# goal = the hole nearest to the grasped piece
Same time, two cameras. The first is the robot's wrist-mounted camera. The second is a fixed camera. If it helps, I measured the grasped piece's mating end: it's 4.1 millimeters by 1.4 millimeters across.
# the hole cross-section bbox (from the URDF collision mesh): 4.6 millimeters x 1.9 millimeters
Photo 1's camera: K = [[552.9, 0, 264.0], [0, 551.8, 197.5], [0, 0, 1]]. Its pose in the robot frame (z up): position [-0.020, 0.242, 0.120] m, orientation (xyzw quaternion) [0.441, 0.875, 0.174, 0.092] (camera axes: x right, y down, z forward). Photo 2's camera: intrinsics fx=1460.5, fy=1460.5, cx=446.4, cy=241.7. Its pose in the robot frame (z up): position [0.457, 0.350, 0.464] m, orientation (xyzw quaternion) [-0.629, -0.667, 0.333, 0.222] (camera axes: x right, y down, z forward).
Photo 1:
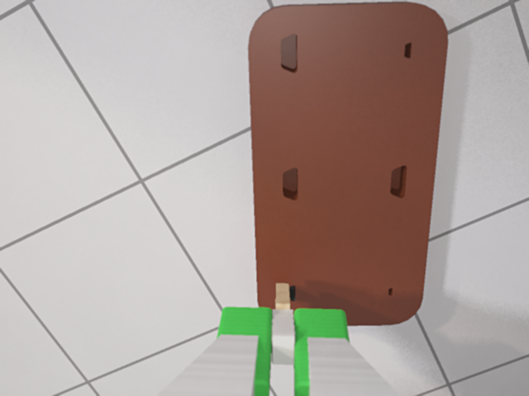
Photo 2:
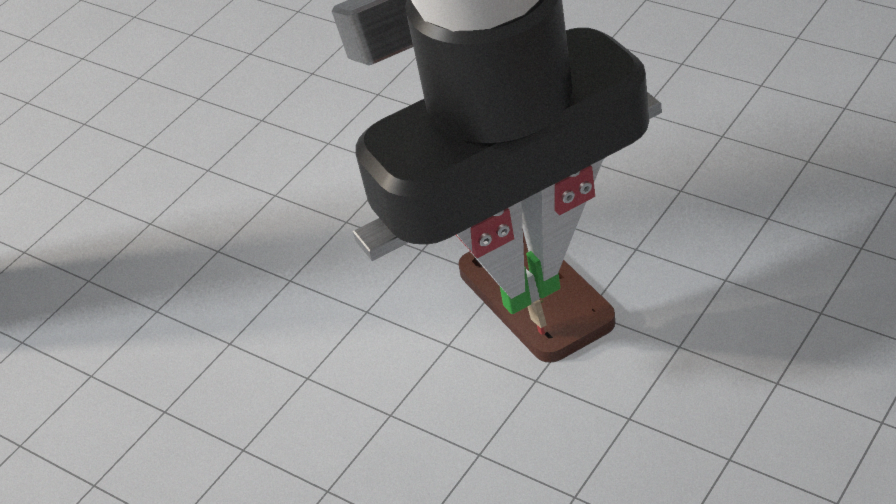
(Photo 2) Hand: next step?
Swing the grasped piece's rear end 7° right and 11° toward the camera, pivoting on its tip. Shift the grasped piece 2.7 mm right. Then guide it straight in.
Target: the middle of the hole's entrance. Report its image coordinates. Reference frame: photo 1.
(291, 293)
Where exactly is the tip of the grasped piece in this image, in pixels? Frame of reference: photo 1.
(281, 293)
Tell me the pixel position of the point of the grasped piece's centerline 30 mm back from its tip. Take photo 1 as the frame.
(283, 348)
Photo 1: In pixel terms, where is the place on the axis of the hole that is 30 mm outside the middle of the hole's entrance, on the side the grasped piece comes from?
(297, 379)
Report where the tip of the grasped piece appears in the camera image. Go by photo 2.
(541, 332)
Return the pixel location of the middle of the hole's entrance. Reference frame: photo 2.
(548, 335)
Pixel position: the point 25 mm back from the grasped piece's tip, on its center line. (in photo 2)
(528, 285)
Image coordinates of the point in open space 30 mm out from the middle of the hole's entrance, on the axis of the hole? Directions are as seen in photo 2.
(542, 286)
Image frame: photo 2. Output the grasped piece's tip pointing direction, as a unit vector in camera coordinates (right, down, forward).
[0.24, 0.82, 0.51]
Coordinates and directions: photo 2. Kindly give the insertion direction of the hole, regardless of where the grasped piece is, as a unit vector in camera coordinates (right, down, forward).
[0.12, 0.72, 0.68]
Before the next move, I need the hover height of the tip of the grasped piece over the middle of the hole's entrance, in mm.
2.1 mm
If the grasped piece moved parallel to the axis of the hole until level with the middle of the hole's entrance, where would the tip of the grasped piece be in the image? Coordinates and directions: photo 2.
(541, 335)
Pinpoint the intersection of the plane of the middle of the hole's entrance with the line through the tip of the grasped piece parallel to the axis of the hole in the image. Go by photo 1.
(281, 288)
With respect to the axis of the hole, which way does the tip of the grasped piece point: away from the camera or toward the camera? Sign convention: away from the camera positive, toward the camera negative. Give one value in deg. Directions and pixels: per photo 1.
+13
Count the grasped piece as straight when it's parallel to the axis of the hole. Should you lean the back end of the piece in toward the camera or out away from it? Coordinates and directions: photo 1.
away
